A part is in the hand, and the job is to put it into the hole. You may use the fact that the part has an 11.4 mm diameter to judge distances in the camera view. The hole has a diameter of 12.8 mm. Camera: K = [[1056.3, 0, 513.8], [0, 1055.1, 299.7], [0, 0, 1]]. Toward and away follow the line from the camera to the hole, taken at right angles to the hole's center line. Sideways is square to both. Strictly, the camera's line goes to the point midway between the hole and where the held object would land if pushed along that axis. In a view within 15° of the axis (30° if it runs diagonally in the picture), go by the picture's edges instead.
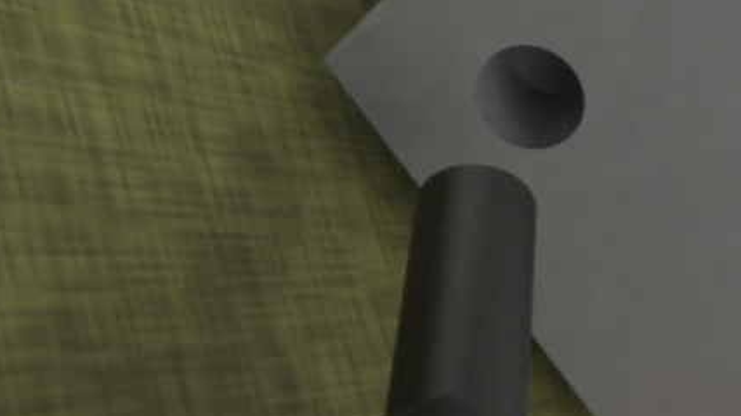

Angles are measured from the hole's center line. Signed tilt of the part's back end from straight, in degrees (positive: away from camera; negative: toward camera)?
+9°
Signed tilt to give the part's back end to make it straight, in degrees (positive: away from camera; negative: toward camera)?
-9°
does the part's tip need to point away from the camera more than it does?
yes
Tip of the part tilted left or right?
Left
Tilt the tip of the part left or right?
Right
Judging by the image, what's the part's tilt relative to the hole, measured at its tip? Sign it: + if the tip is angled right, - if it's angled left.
-16°
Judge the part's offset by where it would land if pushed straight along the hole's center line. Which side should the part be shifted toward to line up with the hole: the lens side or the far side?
the far side
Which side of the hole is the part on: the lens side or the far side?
the lens side
